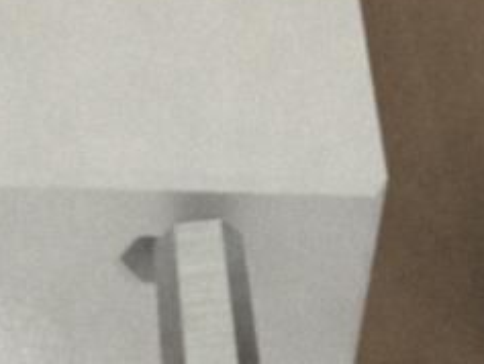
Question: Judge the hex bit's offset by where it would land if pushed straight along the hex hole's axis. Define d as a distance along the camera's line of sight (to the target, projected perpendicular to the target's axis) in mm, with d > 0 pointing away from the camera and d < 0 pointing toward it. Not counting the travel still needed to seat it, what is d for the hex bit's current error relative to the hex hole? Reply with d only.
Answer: -8.6
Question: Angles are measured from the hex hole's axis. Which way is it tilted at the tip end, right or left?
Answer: left
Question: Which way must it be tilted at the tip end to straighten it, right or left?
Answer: right
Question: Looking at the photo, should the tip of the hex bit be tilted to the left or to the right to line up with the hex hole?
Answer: To the right.
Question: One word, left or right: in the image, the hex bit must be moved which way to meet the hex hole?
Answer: left
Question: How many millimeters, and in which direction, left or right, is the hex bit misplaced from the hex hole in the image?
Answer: 3.4 mm, right
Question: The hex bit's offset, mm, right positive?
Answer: 3.4 mm
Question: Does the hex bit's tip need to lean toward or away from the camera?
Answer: It needs to lean away from the camera.
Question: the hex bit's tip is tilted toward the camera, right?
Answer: yes
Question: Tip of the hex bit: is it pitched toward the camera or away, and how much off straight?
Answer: Toward, 12.3°
